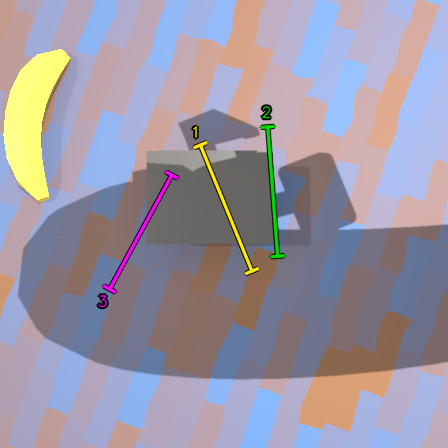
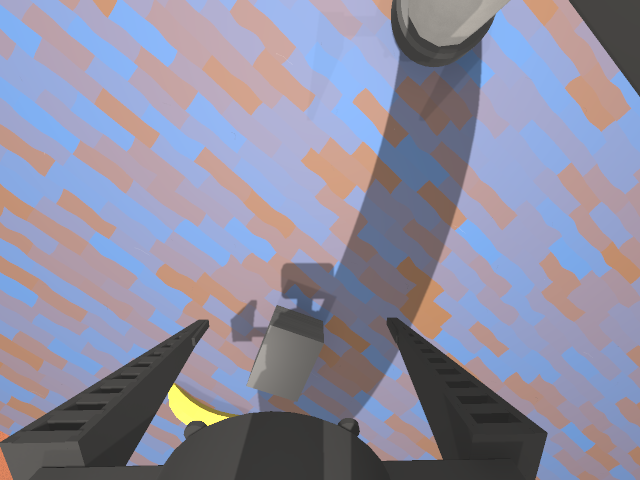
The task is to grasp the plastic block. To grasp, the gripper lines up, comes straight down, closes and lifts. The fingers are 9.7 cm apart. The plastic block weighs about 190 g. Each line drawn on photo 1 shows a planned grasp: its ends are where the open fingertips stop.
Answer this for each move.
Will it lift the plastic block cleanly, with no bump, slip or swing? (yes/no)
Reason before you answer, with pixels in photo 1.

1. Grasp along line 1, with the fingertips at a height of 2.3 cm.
Open fingertips: (200, 145) and (251, 271)
Way in: clear.
The fingers overlap it by 2.1 cm from their tips.
Width at the pads: 6.6 cm
Once gripped, the pads press on it about 20° from head-on.
Weight: about 190 g
Center of mass: (211, 200), 0.8 cm horizontally from the middle of where it's gripped
The pads can hold that.
Answer: yes
